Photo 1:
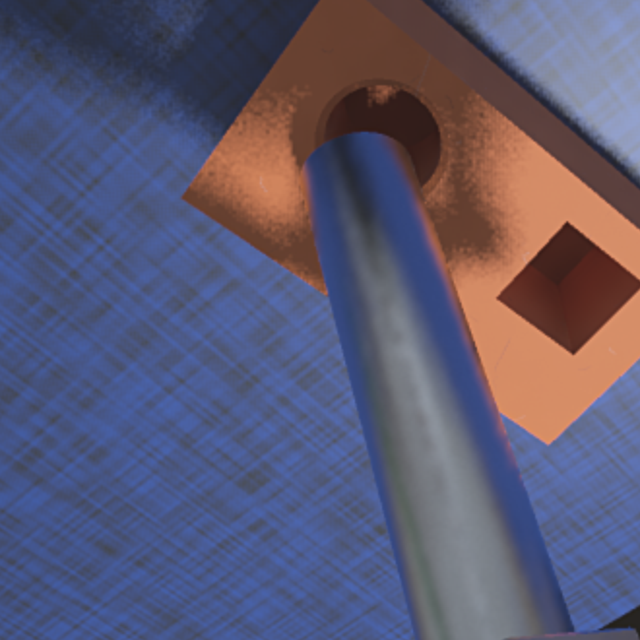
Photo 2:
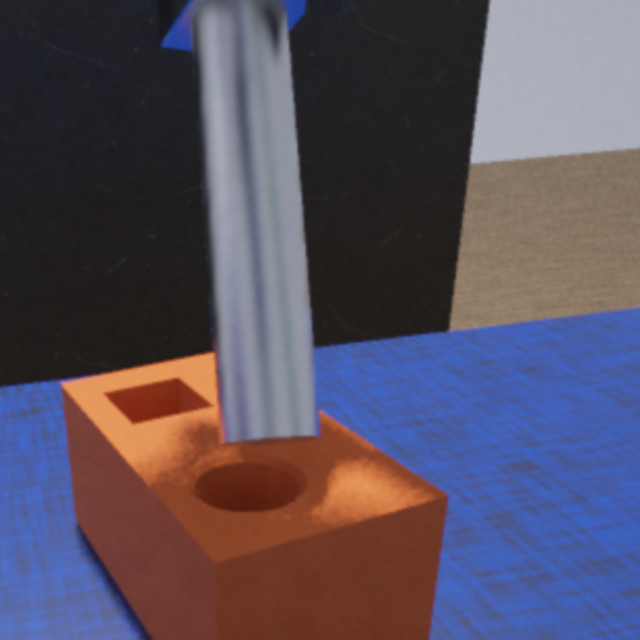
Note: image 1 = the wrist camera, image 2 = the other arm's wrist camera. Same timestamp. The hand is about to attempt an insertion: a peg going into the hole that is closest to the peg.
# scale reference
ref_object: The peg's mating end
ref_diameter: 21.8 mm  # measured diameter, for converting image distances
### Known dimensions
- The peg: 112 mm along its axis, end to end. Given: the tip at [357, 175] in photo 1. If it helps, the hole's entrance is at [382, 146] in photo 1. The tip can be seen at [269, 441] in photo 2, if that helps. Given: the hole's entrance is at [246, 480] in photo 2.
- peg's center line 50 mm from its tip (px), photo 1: [422, 393]
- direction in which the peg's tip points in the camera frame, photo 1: [-0.31, -0.81, 0.49]
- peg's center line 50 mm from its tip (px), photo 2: [252, 218]
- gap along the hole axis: 9.5 mm
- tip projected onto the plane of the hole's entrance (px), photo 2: [269, 479]
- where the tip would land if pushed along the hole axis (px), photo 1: [361, 159]
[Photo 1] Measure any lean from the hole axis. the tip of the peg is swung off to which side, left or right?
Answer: left
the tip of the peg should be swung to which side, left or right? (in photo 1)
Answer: right
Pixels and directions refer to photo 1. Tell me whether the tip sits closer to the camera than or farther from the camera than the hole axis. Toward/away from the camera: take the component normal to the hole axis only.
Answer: farther
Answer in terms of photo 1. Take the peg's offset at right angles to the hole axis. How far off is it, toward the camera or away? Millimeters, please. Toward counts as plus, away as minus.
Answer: -4.0 mm
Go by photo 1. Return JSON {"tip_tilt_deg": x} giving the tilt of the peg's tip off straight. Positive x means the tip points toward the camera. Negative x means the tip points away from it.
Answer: {"tip_tilt_deg": 22}
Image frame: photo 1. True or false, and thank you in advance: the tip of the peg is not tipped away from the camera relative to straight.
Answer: True
